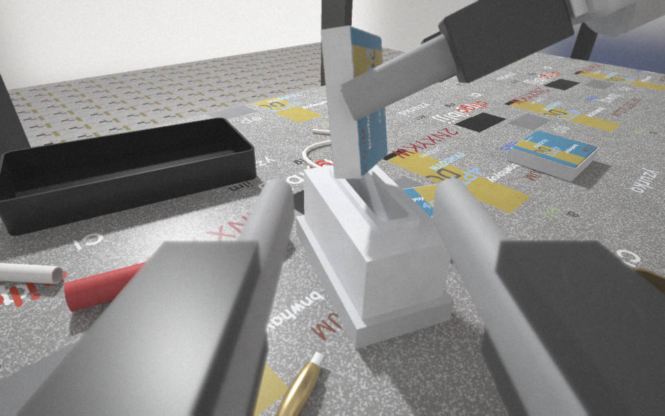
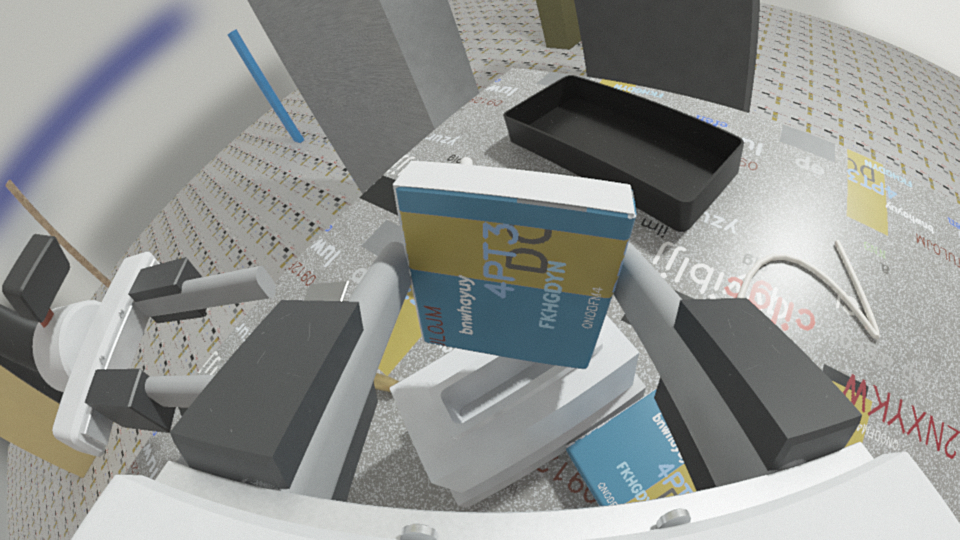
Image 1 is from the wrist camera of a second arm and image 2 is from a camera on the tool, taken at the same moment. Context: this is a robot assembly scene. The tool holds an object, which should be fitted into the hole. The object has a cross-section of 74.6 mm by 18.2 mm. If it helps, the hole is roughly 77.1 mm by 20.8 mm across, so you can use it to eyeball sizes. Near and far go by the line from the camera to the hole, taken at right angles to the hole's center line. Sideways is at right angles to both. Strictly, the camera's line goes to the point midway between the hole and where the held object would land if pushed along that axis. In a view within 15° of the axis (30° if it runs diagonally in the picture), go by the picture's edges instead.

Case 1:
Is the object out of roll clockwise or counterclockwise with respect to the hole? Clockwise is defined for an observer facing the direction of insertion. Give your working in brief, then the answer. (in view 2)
Across its bottom, its midline runs from (429, 328) to (588, 354)
Matched to the hole, that would run from (431, 373) to (573, 313)
So it's rolled about 39° clockwise
Answer: clockwise
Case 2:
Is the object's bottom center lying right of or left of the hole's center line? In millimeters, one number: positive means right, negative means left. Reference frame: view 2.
2.3
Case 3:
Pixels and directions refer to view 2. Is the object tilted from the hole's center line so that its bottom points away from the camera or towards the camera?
towards
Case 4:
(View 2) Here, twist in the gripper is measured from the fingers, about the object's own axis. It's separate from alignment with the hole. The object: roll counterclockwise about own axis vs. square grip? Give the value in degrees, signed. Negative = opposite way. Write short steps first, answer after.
Across its bottom, its midline runs from (429, 328) to (588, 354)
Square in the fingers, that would run from (426, 341) to (587, 340)
So it's rolled about 12° clockwise
Answer: -12
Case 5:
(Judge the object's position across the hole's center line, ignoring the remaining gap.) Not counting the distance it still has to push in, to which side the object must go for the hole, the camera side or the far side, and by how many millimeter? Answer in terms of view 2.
To the camera side, 4.6 mm.
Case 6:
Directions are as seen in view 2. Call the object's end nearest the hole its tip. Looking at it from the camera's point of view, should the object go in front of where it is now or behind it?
front
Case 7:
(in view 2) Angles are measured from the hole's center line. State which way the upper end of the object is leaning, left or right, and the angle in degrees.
Right, 17 degrees
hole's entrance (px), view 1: (369, 189)
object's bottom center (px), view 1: (363, 165)
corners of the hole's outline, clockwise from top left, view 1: (335, 167), (360, 163), (411, 216), (381, 222)
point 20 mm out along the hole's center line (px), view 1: (371, 163)
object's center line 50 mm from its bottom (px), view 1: (358, 87)
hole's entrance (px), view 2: (514, 368)
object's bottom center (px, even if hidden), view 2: (507, 342)
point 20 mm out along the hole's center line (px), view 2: (505, 350)
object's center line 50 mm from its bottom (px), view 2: (512, 259)
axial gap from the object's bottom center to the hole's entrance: 18.0 mm
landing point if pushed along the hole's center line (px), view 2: (515, 358)
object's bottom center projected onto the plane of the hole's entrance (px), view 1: (362, 188)
